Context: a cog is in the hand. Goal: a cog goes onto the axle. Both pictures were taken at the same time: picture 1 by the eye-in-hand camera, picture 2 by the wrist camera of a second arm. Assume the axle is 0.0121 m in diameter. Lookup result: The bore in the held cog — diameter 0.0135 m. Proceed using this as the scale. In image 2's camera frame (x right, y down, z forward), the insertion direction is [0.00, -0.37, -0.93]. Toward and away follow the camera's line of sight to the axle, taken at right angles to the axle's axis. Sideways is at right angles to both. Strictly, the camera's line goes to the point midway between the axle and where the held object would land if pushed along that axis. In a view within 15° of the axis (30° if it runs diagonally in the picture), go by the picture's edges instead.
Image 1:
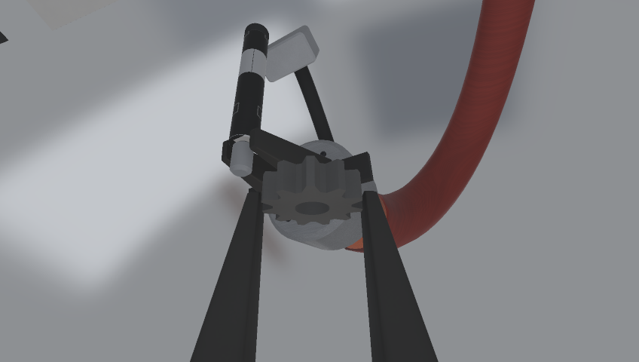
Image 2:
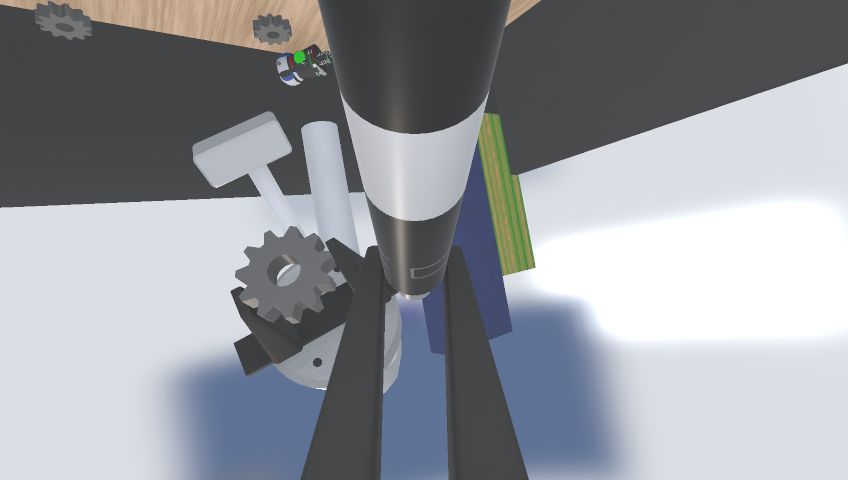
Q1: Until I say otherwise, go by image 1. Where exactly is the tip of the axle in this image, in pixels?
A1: x=240, y=173
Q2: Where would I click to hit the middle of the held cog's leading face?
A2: x=311, y=181
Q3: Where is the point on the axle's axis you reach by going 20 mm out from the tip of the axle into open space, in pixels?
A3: x=236, y=206
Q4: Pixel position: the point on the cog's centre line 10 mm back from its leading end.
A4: x=312, y=204
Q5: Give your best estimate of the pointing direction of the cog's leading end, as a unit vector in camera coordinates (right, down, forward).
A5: [-0.01, -0.89, 0.46]
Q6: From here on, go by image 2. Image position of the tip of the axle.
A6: x=414, y=283
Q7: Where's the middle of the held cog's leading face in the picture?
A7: x=283, y=270
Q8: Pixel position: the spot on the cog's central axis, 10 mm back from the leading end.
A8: x=291, y=277
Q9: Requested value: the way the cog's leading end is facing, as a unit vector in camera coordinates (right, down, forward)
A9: [-0.02, -0.39, -0.92]
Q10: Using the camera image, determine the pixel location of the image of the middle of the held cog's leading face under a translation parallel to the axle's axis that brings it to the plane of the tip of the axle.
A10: x=260, y=247
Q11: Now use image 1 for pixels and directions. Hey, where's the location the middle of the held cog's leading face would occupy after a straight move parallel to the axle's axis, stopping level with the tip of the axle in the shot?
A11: x=311, y=129
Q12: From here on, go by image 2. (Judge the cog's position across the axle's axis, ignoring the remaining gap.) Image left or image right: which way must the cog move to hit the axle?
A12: Image right
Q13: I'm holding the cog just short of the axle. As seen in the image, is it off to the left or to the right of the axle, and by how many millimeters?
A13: To the left, 37.5 mm
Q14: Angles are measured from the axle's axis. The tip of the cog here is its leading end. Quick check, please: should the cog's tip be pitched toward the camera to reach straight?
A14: Yes
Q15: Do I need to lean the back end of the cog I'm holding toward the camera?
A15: No.
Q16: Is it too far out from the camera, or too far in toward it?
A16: Too far out from the camera, 39.6 mm.
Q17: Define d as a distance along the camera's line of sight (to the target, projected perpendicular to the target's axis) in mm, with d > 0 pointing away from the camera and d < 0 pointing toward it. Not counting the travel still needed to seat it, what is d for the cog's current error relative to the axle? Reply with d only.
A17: 39.6
